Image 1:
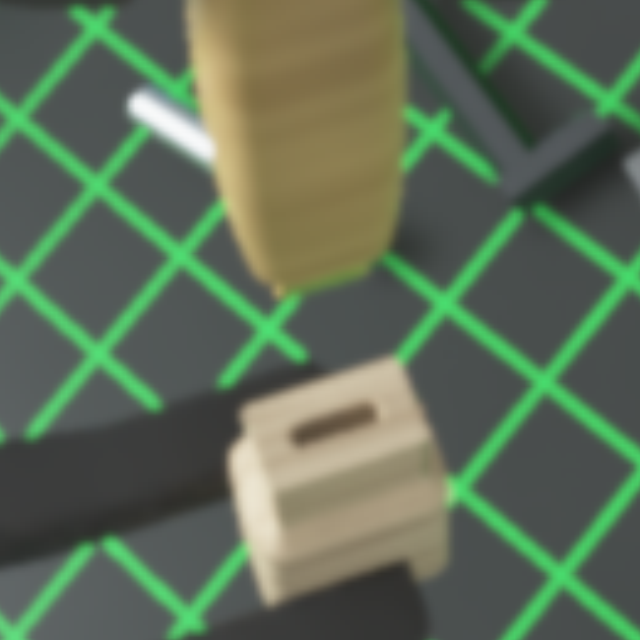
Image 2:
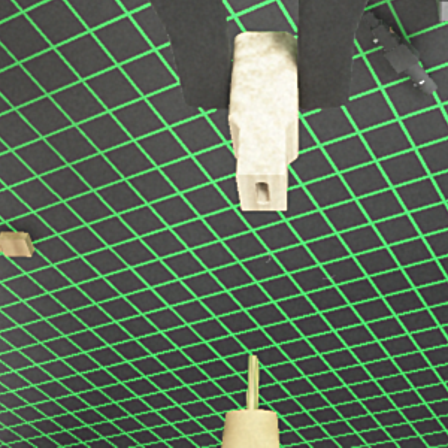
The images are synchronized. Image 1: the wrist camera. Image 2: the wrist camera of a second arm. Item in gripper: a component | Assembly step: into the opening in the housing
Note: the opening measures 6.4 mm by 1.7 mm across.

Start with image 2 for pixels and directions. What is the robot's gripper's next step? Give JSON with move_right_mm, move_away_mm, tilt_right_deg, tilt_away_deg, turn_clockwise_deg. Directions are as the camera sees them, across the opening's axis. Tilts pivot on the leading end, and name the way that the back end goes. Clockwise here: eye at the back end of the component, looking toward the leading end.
{"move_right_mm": 0.3, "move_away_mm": 0.0, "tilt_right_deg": 0, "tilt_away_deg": 0, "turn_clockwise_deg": 0}

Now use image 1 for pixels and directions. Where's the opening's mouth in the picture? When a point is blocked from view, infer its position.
[335, 423]

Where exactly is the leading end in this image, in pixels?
[322, 281]

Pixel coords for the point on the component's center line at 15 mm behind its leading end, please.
[309, 157]

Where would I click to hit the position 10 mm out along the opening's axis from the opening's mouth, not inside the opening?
[329, 361]

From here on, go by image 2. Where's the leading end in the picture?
[254, 361]

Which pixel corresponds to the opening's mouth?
[262, 193]

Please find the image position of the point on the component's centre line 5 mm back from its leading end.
[252, 406]

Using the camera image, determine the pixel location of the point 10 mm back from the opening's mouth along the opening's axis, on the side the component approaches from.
[259, 263]

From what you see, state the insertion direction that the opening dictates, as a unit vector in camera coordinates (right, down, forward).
[0.00, -0.83, 0.56]

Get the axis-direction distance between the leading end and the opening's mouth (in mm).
22

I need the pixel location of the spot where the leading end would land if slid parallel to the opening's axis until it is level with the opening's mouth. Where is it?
[260, 193]

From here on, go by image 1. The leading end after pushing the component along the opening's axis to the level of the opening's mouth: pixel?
[335, 427]
